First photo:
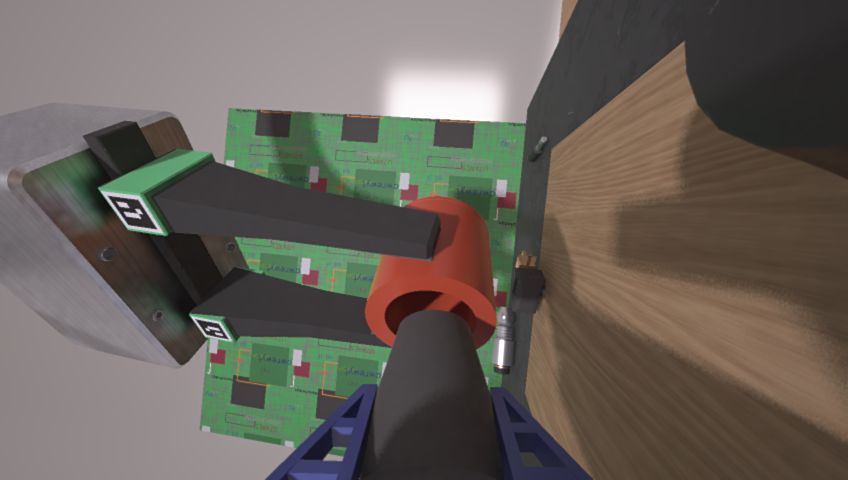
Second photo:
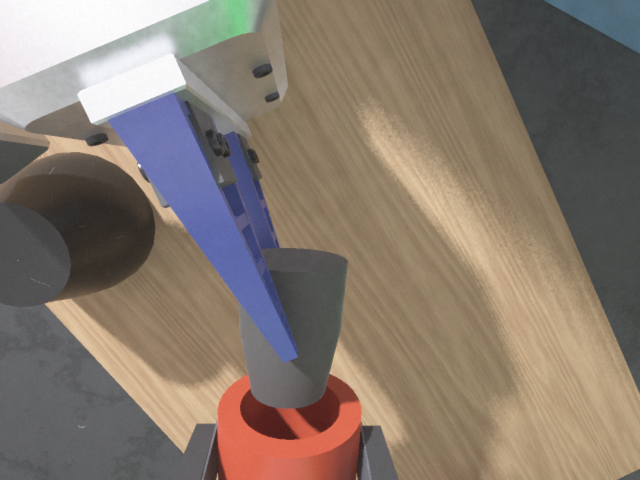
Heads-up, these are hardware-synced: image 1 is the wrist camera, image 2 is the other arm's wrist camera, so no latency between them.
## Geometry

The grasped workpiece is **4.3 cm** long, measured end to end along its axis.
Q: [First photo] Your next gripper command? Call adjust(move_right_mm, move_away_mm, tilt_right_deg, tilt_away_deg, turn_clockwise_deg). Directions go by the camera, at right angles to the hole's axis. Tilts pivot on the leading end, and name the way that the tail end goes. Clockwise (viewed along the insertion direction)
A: adjust(-1.8, 1.1, -4, 0, 0)
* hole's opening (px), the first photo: (429, 321)
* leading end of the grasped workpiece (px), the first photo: (434, 332)
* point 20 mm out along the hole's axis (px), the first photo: (424, 376)
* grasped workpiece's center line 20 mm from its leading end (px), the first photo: (433, 392)
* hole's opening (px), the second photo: (290, 404)
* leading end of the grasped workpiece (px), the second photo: (288, 387)
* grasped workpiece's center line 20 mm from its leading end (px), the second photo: (290, 328)
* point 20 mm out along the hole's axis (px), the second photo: (292, 347)
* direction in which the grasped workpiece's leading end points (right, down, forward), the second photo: [-0.05, 0.99, 0.16]
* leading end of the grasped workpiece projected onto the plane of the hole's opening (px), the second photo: (287, 400)
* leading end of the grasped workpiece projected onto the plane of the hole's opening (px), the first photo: (435, 320)
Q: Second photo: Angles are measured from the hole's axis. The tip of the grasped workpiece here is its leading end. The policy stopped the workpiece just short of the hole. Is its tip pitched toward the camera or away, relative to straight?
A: Its tip is pitched toward the camera.
